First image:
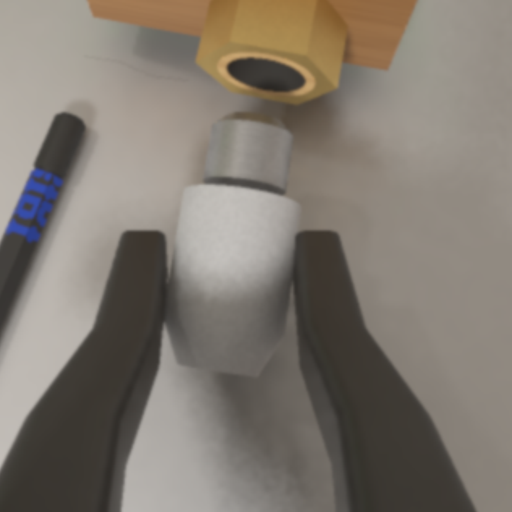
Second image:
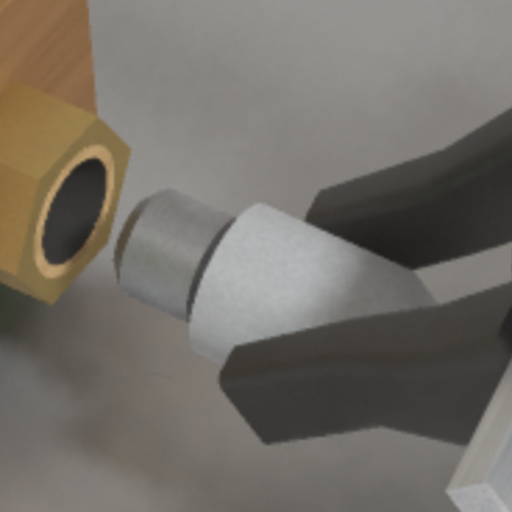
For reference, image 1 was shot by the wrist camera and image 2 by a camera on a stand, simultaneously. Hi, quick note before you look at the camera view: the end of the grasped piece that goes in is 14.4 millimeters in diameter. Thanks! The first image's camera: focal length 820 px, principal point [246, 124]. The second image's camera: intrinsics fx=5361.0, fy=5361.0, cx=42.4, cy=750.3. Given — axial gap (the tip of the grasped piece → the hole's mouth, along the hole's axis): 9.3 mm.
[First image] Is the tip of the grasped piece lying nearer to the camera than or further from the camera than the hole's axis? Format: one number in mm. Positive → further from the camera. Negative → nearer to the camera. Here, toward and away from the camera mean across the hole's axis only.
-1.0
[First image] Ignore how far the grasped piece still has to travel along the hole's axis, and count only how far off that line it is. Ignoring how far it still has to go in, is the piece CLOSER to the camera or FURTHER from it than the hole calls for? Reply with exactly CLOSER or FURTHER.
CLOSER
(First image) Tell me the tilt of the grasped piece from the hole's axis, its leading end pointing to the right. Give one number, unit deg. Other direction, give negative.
-3.0
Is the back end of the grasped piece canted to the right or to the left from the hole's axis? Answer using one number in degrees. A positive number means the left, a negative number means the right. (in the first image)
-3.0
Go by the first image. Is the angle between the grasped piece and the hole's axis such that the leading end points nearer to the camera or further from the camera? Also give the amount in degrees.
Nearer, 4.4°
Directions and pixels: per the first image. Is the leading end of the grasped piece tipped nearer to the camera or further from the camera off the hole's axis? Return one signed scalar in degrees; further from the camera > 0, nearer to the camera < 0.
-4.4
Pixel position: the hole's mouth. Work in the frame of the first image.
[265, 75]
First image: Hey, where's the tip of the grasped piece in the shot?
[254, 120]
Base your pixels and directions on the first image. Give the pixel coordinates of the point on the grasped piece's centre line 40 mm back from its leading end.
[219, 356]
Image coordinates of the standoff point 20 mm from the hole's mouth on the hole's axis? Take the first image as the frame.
[244, 180]
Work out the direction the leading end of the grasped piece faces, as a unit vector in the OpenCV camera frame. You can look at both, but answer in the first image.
[0.14, -0.95, 0.26]
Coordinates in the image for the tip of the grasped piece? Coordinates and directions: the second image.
[134, 234]
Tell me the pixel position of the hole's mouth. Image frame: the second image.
[74, 211]
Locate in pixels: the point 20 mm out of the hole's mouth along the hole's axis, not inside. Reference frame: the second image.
[207, 270]
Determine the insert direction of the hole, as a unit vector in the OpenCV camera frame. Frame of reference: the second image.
[-0.82, -0.41, 0.40]
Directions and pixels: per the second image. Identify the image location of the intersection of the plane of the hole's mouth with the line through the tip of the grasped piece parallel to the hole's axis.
[72, 207]
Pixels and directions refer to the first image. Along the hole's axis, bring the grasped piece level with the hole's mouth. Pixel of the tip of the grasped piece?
[264, 72]
